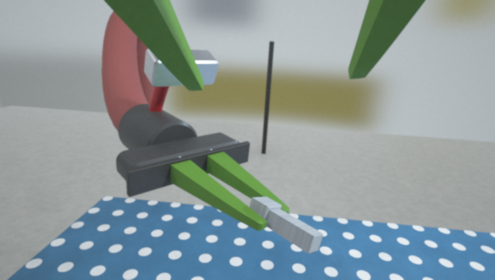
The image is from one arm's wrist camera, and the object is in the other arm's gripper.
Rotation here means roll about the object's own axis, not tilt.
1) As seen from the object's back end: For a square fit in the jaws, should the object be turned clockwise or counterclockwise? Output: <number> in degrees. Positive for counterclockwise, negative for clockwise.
-17

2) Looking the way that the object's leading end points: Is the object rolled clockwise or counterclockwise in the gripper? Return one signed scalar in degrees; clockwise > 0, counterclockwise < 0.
-17

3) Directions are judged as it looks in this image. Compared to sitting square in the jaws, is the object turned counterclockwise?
No

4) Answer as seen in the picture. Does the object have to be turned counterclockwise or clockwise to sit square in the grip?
Counterclockwise
